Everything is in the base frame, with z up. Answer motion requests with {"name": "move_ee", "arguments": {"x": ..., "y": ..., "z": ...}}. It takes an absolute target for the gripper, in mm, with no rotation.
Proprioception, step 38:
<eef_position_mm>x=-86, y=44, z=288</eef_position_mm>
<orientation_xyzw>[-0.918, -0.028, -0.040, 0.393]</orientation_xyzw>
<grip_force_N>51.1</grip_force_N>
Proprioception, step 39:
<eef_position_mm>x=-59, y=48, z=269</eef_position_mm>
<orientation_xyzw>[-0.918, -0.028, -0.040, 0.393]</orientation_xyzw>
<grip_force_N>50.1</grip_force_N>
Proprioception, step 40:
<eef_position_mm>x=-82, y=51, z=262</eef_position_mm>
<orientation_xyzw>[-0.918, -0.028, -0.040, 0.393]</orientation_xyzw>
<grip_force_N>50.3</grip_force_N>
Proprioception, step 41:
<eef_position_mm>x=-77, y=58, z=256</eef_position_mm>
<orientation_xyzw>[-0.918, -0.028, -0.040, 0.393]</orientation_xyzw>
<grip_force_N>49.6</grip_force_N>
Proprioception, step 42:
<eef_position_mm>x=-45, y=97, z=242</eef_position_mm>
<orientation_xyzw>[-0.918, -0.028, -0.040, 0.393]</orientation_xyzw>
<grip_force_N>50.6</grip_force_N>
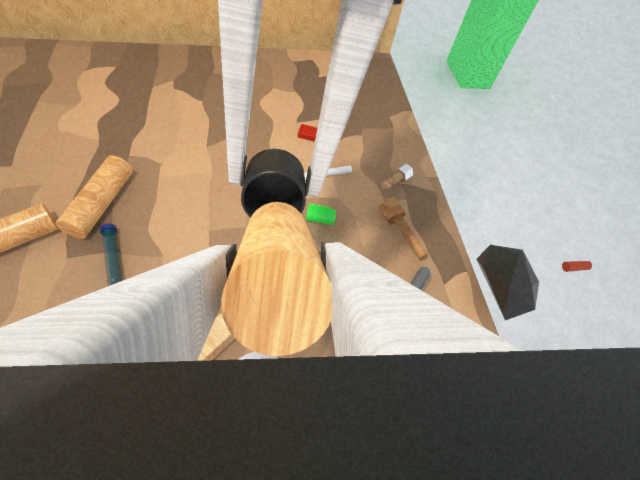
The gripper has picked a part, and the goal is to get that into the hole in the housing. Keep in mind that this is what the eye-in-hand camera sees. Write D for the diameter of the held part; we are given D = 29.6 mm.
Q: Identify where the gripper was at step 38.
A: x=-86, y=44, z=288
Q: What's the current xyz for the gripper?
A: x=-45, y=97, z=242
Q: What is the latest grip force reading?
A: 50.6 N
